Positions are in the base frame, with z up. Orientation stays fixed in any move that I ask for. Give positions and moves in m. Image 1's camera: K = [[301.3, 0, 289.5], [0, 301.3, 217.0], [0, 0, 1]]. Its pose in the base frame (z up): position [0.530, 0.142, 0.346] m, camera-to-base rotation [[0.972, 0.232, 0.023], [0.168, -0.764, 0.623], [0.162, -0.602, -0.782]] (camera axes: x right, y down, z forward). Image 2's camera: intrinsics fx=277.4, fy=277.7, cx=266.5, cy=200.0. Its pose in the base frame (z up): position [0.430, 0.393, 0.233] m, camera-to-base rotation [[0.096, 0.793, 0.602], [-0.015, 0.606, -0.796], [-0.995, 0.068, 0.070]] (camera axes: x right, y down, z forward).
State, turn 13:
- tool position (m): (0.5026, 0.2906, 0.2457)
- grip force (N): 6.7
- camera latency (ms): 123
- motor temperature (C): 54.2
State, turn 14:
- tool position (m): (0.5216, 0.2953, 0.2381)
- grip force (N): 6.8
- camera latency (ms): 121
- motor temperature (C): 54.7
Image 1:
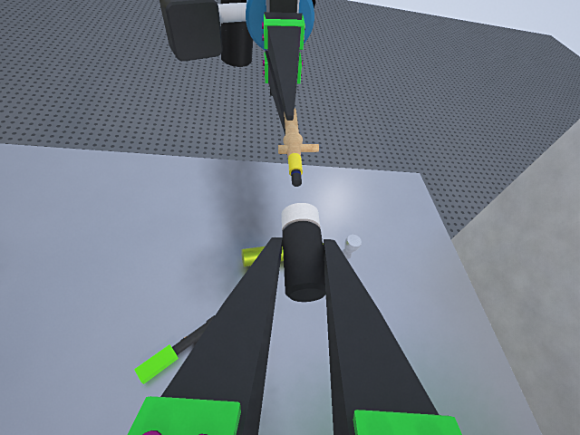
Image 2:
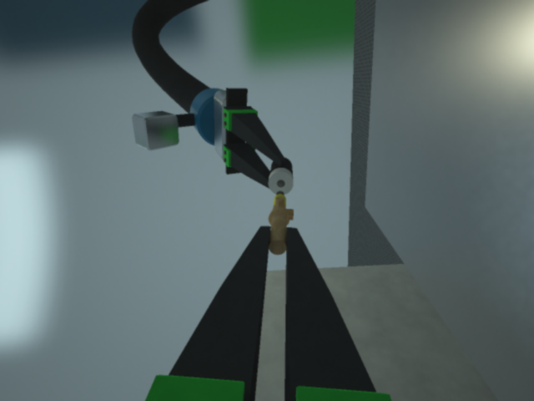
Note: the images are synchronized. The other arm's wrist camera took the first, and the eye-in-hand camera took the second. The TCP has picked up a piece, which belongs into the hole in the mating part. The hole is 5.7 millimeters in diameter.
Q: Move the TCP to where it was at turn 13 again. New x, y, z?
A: (0.5026, 0.2906, 0.2457)
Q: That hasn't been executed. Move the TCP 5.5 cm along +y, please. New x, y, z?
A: (0.5216, 0.3503, 0.2381)
